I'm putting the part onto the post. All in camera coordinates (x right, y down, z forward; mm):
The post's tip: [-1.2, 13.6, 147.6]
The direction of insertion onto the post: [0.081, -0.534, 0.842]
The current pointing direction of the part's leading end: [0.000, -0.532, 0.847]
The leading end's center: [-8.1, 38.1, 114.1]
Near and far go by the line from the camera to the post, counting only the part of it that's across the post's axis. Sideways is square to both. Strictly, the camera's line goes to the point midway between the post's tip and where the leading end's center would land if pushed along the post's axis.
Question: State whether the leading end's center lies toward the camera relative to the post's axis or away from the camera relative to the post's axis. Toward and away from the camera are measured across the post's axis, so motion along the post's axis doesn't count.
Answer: away

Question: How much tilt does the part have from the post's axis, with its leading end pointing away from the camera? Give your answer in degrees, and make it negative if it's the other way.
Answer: 1

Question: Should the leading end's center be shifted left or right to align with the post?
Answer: right

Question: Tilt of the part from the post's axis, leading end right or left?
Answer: left
